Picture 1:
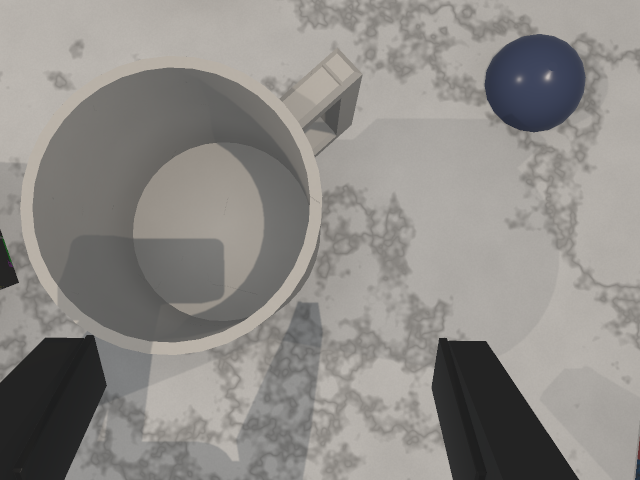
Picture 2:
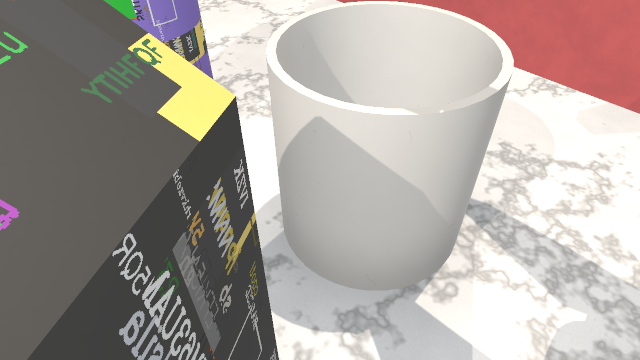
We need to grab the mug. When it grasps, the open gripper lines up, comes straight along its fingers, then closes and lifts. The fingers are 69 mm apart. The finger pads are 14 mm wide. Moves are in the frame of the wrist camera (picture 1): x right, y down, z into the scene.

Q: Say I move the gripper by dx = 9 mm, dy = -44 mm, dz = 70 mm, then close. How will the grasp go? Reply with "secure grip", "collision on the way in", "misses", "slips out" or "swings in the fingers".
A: secure grip

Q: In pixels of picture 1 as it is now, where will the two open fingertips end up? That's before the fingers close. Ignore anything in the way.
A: [209, 181] and [416, 183]

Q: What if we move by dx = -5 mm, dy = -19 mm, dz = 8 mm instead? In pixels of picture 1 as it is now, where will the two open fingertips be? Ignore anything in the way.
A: [94, 267] and [406, 269]

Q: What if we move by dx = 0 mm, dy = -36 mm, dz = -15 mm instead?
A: [68, 179] and [452, 182]
